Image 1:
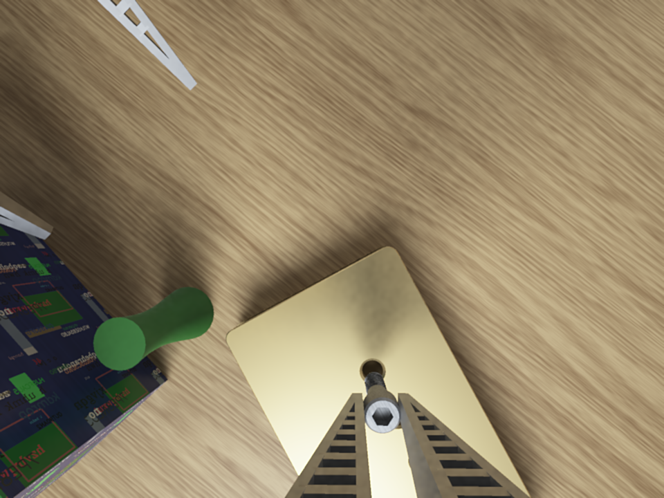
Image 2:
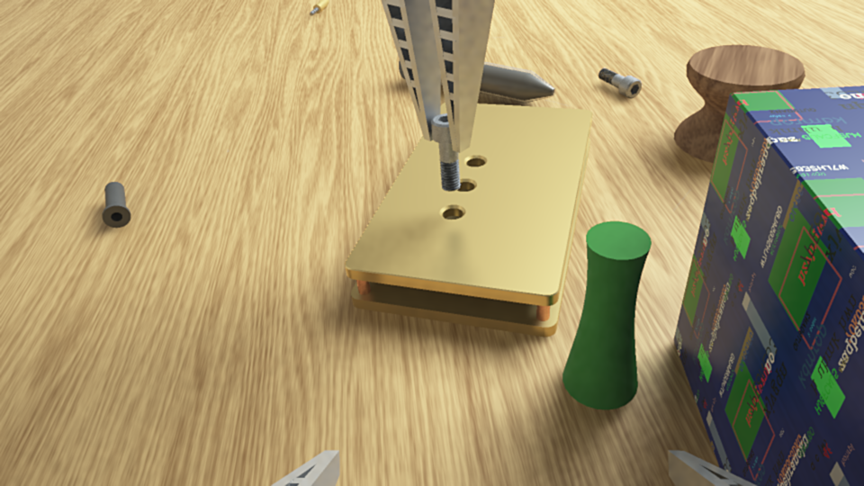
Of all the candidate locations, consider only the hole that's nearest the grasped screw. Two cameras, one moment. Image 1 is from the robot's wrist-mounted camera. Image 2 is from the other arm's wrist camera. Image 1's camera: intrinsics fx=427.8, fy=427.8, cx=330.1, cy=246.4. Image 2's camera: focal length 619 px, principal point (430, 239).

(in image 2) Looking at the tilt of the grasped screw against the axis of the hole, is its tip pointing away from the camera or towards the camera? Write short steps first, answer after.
Tip at (451, 187)
30 mm back along its center line: (446, 120)
If it were straight, that would be at (446, 122)
The difference has a component of 2.1 px away from the camera
At about 1.17 px/mm, that's 2.1 / 1.17 = 1.8 mm
Its rear end leans asin(1.8 / 30) = 3° that way, so its tip points towards the camera
So: towards
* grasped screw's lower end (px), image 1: (374, 381)
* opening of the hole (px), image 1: (372, 371)
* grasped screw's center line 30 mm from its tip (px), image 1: (382, 415)
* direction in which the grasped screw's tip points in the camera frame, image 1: [0.01, -0.06, 1.00]
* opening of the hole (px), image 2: (452, 212)
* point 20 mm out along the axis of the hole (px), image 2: (449, 172)
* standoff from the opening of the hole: 12.8 mm
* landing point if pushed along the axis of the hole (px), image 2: (452, 212)
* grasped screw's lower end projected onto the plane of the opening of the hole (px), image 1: (372, 371)
